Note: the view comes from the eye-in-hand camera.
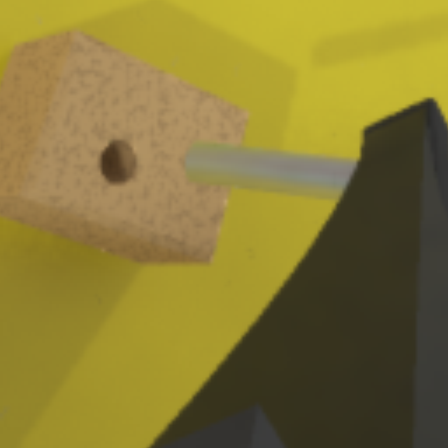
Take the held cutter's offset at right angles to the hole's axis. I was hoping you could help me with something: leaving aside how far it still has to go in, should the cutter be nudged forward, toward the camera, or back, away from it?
back
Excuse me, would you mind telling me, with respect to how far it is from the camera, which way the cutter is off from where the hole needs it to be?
Too near the camera
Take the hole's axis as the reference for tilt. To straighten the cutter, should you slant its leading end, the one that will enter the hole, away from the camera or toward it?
away
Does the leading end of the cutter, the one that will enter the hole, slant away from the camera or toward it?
toward
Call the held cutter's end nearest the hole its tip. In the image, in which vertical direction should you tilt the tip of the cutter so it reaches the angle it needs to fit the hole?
Down
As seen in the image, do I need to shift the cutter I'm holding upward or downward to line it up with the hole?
upward
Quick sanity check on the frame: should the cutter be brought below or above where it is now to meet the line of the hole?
Above
